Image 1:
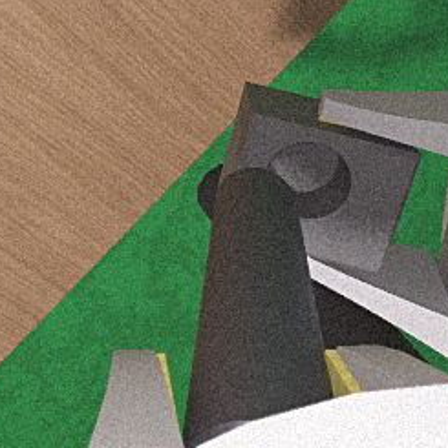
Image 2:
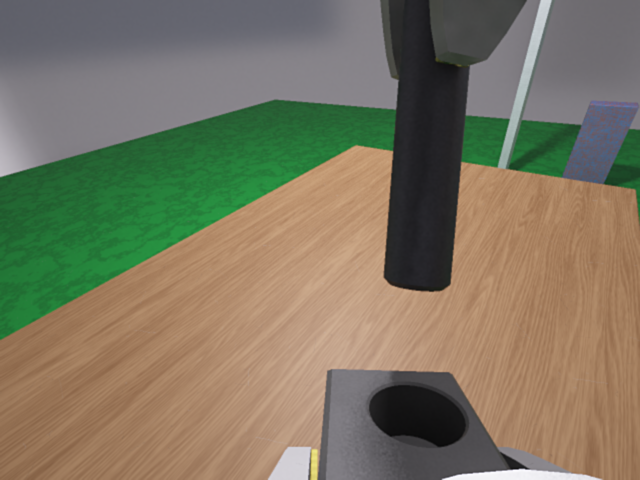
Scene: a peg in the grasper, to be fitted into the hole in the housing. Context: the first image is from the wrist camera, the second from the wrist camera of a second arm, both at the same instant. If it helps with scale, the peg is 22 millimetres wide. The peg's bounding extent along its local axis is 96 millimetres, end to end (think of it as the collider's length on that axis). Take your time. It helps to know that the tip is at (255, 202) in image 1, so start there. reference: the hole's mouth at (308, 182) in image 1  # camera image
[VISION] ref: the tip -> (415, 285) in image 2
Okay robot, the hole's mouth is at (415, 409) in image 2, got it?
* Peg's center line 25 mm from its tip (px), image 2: (421, 212)
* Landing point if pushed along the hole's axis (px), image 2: (412, 370)
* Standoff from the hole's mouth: 31.1 mm
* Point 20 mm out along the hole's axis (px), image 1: (320, 213)
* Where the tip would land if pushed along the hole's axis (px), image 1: (247, 156)
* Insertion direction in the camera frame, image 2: [0.01, 0.99, 0.14]
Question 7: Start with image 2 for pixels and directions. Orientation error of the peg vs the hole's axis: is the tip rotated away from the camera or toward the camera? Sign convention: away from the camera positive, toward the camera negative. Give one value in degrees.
-6
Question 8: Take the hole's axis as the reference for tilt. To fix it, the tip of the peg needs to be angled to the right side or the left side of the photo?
It needs to be angled to the right side.
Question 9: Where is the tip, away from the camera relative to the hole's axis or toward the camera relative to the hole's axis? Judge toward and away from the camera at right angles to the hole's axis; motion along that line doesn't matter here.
Away
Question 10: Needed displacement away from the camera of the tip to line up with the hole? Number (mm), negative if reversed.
-21.2
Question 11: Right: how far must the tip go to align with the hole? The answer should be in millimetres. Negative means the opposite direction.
1.3
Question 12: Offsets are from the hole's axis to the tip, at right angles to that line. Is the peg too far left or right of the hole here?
left
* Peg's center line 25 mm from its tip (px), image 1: (256, 244)
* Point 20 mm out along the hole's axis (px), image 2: (417, 344)
